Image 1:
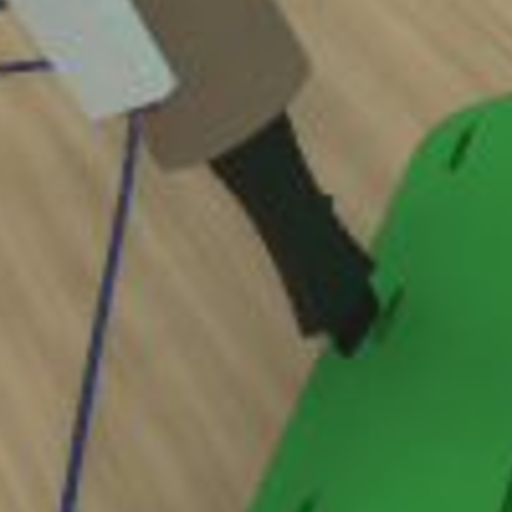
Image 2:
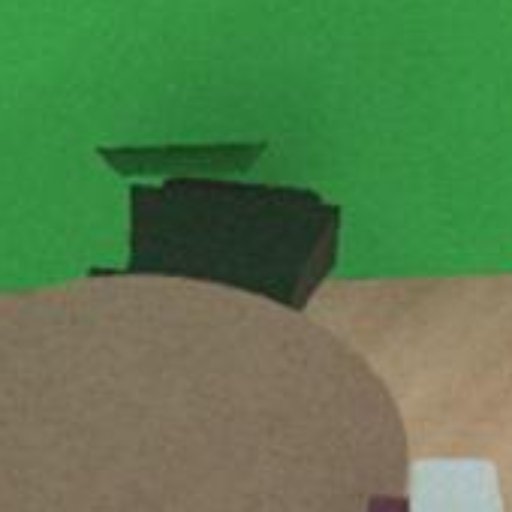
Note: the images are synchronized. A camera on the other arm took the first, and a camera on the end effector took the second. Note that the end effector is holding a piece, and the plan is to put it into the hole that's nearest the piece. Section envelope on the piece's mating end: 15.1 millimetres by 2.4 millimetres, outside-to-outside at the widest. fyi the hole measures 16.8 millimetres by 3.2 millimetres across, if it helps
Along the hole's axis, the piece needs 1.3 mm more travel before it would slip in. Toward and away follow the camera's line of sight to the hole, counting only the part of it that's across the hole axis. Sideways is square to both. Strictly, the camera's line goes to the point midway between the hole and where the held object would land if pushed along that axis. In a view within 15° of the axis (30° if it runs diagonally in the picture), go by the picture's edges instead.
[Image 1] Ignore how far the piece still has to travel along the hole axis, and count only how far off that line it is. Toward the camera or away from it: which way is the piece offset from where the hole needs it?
Toward
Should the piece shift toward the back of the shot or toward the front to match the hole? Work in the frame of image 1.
Toward the back
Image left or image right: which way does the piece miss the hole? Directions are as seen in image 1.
Image left
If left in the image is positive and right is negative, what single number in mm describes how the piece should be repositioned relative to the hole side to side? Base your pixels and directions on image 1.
-6.0 mm
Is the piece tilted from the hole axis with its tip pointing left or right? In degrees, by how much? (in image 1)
7.0° left
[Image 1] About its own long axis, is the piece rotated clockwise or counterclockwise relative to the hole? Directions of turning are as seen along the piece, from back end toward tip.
clockwise
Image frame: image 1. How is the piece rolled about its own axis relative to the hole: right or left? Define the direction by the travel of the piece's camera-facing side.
left
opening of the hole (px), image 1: (387, 316)
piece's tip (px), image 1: (360, 336)
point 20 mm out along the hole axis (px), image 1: (327, 234)
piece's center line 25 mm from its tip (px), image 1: (296, 223)
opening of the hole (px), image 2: (182, 160)
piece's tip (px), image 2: (244, 191)
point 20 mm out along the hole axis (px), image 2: (168, 260)
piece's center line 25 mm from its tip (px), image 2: (210, 302)
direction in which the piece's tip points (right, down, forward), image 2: [0.00, -0.43, 0.90]
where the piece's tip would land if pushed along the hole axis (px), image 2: (244, 185)
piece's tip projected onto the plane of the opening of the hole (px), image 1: (364, 341)
